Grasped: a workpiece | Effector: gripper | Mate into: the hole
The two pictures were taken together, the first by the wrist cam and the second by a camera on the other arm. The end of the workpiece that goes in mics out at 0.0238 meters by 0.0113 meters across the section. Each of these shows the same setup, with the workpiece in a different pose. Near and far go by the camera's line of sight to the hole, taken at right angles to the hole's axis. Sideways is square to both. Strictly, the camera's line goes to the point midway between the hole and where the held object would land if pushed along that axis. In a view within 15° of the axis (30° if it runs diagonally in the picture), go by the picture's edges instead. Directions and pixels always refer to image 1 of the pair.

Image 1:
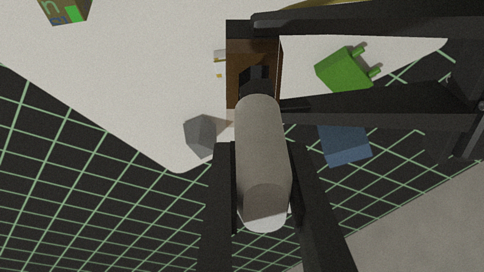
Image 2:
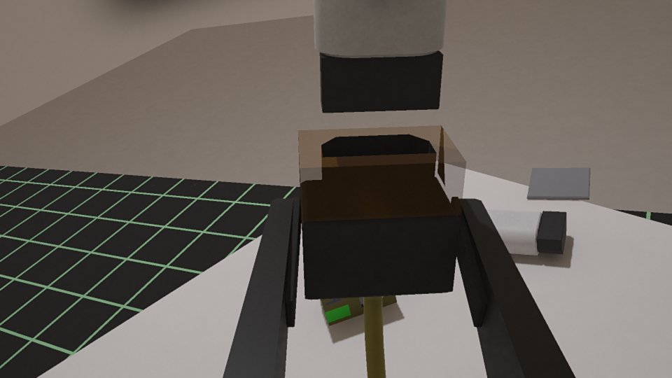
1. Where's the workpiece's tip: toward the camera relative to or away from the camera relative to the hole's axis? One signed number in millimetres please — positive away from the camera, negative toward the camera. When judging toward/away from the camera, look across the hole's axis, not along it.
0
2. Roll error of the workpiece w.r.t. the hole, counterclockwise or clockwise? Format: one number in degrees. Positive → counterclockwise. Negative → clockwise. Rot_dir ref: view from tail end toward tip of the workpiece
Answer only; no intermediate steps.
0
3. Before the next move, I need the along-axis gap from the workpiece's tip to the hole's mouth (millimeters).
10 mm

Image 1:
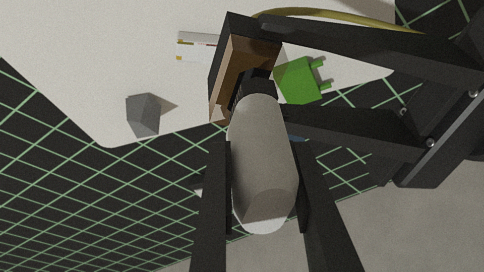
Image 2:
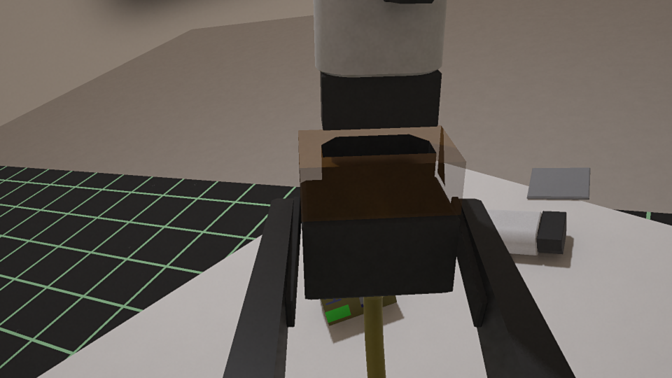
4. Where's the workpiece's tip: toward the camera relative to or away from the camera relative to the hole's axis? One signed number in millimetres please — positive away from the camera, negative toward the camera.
0
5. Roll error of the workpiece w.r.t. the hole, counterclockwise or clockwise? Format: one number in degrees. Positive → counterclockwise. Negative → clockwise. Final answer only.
0
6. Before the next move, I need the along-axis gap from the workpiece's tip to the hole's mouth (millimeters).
6 mm

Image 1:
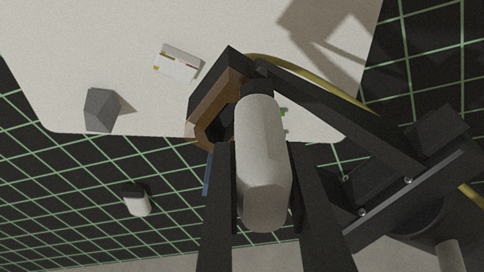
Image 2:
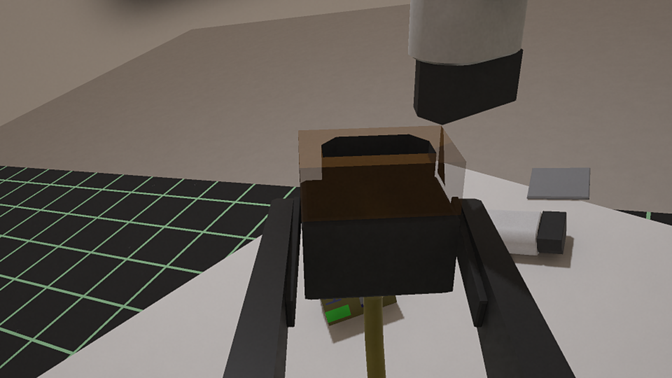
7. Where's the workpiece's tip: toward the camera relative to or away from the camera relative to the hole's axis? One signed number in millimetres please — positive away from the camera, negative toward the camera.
-14
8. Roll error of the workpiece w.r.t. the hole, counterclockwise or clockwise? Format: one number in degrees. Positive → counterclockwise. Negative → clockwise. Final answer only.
35
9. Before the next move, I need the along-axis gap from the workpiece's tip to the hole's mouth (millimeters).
8 mm

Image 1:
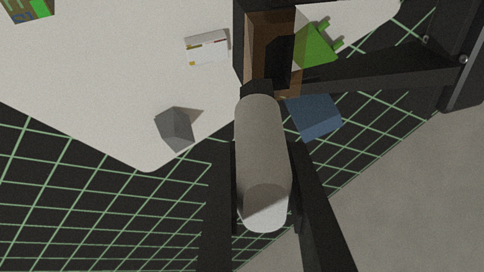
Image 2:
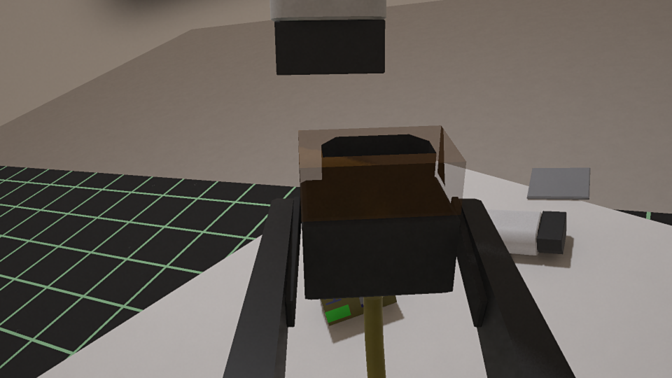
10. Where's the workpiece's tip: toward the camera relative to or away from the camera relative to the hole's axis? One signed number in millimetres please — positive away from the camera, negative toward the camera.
2
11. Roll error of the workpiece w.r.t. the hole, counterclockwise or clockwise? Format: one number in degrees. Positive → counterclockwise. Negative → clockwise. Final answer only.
0
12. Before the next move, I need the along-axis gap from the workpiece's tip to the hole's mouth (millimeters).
13 mm

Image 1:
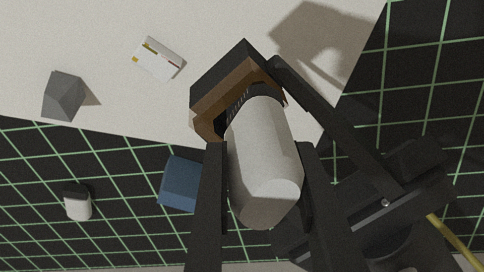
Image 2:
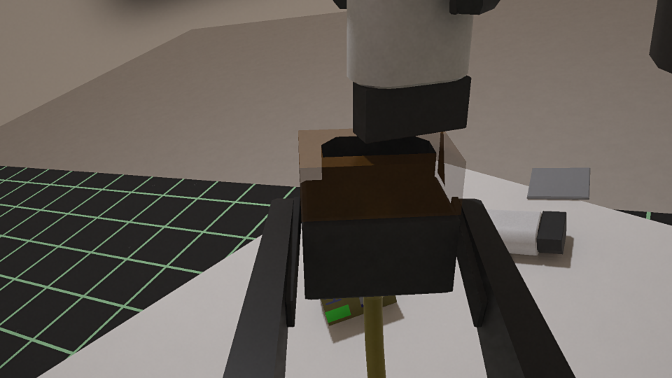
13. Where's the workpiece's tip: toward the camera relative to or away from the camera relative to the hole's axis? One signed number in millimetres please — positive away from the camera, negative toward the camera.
-4
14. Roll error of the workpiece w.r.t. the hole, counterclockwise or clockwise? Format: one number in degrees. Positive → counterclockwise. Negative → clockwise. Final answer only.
17
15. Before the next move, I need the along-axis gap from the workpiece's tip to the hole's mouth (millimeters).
3 mm

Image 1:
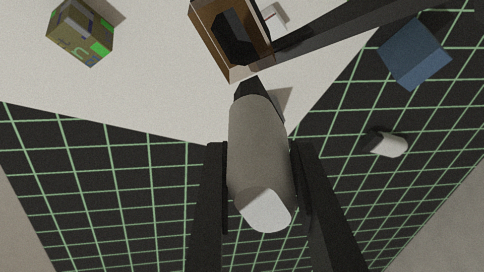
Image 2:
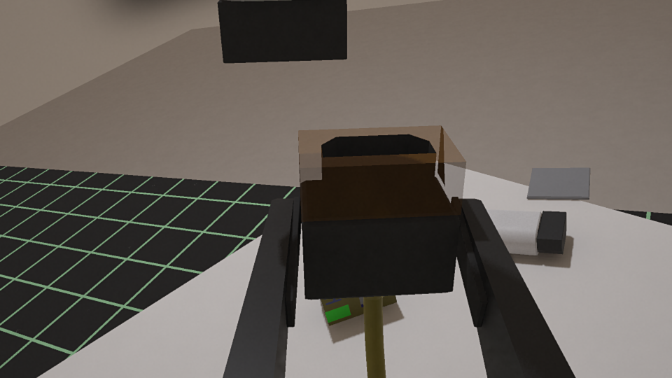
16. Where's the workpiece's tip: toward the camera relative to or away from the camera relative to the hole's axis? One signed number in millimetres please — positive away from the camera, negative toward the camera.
17
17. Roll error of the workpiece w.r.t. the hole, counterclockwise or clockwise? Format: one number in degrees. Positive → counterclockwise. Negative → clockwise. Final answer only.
1
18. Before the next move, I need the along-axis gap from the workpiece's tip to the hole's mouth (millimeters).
20 mm
